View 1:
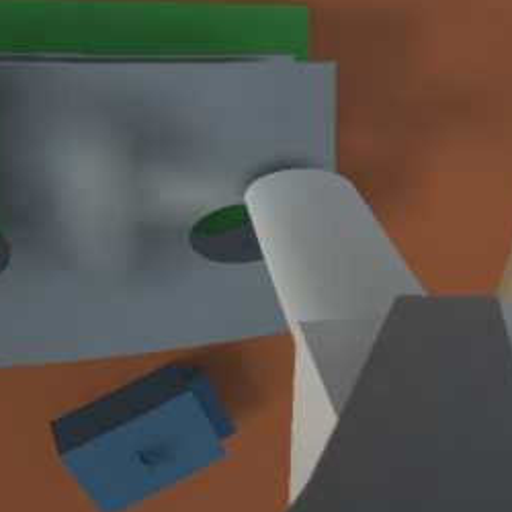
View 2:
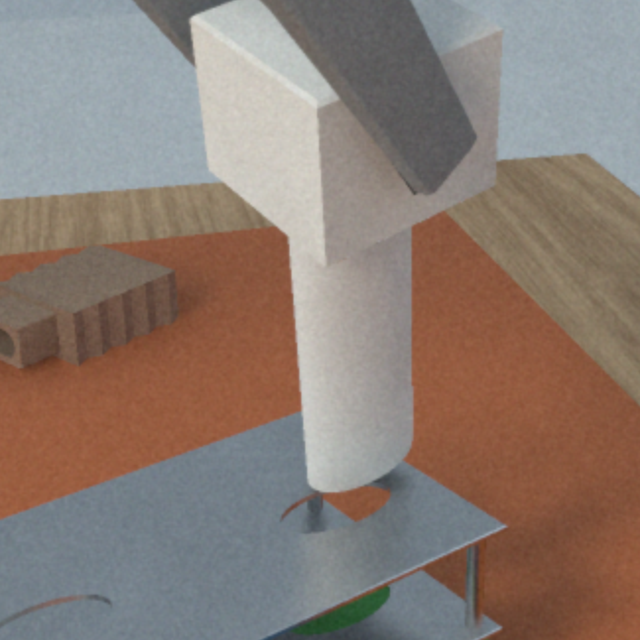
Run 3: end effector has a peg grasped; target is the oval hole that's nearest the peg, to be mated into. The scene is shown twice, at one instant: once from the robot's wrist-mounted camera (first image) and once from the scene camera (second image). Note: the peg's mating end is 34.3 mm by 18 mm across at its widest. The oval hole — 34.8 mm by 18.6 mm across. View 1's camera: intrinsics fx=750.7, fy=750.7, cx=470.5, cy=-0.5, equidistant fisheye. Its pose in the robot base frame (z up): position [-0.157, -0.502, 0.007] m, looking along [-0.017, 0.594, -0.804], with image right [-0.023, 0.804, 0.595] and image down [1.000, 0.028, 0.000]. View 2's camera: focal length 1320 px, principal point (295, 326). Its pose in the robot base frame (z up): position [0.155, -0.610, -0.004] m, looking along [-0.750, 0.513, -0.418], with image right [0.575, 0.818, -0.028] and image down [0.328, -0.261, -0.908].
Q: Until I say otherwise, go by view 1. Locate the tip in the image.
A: (301, 196)
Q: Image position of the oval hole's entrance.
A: (245, 233)
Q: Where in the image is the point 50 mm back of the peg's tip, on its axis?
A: (347, 286)
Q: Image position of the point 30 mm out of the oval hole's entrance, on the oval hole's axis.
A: (284, 264)
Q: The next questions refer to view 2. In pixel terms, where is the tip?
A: (360, 458)
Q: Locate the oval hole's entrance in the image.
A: (336, 506)
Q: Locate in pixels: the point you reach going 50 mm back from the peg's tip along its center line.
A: (355, 325)
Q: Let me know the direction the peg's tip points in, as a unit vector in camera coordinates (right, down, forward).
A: [0.06, 0.75, 0.66]
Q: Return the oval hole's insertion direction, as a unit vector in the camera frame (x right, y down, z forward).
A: [0.03, 0.91, 0.42]
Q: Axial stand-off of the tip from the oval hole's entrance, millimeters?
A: 3.9 mm
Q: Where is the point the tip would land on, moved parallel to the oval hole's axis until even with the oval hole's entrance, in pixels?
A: (360, 470)
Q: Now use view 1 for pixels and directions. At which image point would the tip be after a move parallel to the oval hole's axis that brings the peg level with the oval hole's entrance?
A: (296, 193)
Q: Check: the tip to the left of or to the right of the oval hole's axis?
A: Right
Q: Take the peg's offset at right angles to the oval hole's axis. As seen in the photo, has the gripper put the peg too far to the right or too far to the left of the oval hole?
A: It has put it too far to the right.
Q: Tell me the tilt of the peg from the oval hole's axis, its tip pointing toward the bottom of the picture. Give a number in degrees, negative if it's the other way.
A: -12
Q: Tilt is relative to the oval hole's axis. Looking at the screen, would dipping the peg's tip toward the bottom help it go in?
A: Yes
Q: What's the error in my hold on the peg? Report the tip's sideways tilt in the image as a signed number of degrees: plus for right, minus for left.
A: 11°
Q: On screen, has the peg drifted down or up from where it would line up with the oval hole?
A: Up
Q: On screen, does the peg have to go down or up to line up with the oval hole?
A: Down
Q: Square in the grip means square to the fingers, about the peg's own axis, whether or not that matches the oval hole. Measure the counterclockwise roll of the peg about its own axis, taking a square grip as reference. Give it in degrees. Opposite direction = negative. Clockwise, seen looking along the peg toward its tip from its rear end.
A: -4
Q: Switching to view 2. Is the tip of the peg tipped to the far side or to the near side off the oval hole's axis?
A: Far side
